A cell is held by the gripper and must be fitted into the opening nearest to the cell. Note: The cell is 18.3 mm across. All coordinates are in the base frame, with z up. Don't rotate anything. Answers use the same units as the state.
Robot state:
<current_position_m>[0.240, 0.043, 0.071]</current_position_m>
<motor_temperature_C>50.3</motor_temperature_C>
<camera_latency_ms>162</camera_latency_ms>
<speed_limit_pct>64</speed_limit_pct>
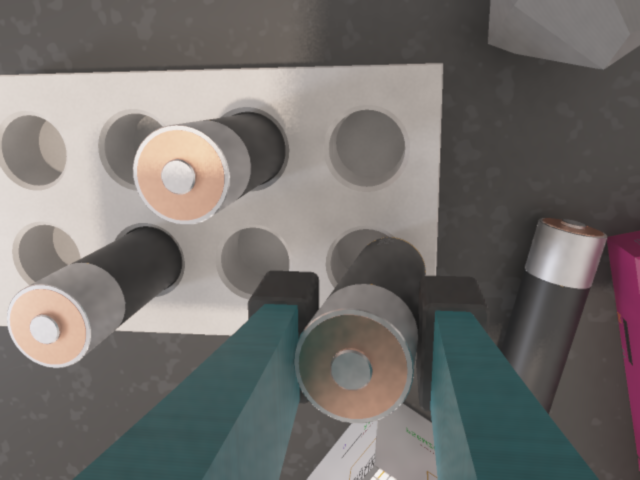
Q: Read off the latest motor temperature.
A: 50.3 C
